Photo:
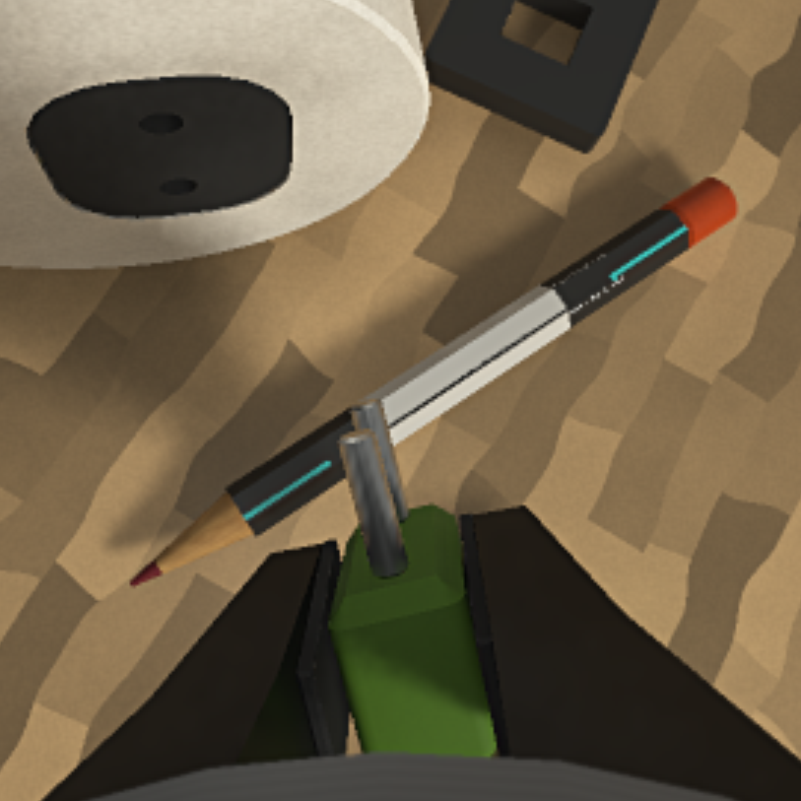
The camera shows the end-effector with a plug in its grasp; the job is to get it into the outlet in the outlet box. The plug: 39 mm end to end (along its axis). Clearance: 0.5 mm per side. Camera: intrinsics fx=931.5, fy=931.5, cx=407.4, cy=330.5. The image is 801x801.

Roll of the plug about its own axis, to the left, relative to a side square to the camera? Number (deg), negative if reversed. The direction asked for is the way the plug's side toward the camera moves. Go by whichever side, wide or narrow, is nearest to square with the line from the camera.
6
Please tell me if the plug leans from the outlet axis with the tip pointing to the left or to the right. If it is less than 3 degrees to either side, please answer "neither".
Left
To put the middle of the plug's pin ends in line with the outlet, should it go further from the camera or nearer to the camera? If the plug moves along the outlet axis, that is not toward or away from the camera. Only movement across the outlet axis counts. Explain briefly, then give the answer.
Tip at [360, 416], outlet at [170, 157]
Gap along the axis ≈ 39.0 mm
Pushed straight in, it lands at [311, 129]
Its miss has a component of 11.3 px nearer to the camera
Scale that way ≈ 3.44 px/mm
Offset = 11.3 / 3.44 = 3.3 mm
Answer: Further
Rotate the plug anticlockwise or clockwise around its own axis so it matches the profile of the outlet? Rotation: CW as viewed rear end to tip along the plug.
Clockwise
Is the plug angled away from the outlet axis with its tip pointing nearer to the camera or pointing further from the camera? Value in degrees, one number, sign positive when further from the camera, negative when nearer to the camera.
-19
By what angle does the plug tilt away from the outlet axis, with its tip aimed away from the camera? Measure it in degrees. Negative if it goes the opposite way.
-19
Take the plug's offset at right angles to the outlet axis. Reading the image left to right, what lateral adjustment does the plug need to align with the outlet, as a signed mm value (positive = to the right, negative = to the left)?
-18.9 mm
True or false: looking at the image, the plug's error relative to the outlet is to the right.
True
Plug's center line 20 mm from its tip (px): [400, 570]
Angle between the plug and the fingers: 85 degrees
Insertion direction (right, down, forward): [-0.18, -0.95, 0.24]
